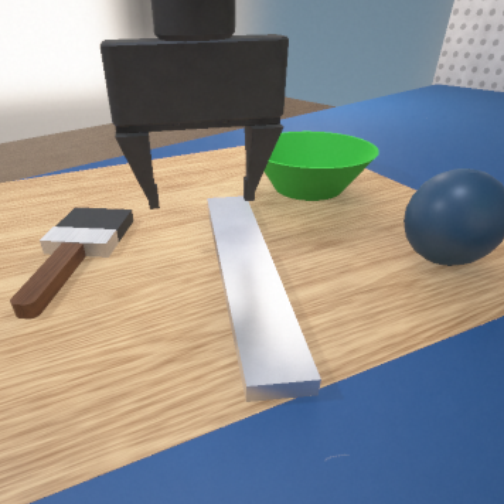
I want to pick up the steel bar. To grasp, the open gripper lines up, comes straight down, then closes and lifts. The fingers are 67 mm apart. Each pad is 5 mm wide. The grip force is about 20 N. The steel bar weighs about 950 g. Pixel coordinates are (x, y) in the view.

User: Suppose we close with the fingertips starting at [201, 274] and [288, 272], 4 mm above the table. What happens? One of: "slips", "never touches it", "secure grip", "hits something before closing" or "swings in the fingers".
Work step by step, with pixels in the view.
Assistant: Way in: clear.
The fingers overlap it by 8 mm from their tips.
Width at the pads: 39 mm
Once gripped, the pads press on it about 5° from head-on.
Weight: about 950 g
Center of mass: [246, 267], 6 mm horizontally from the middle of where it's gripped
The pads can hold that.
Answer: secure grip
